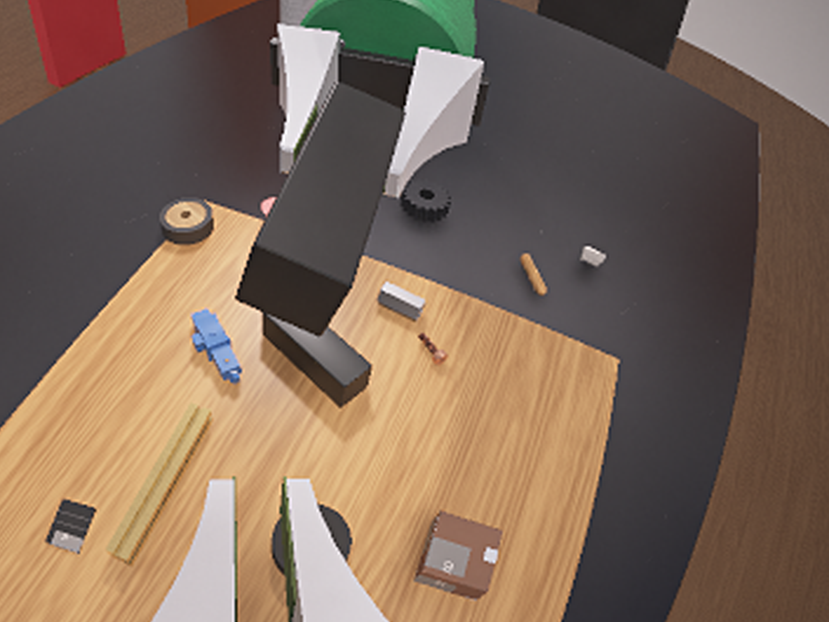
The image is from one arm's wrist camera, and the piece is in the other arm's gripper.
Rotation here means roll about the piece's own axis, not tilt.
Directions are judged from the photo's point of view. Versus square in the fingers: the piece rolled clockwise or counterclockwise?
Clockwise

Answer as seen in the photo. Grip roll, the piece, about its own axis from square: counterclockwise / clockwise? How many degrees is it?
Clockwise, 15°

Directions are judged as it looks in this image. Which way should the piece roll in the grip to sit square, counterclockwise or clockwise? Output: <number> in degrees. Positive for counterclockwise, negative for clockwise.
15
